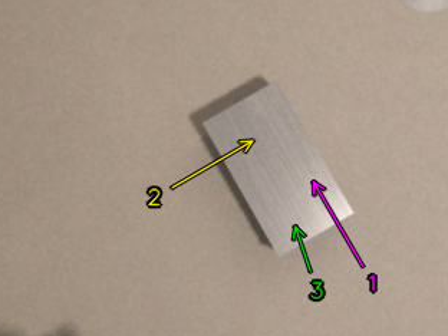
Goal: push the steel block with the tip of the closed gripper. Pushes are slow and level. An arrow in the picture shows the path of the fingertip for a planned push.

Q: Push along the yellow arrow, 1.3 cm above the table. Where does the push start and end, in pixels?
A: From [172, 187] to [252, 141]

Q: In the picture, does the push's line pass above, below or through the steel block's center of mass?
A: Above it

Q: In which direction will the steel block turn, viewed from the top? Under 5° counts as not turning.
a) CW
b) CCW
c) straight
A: a
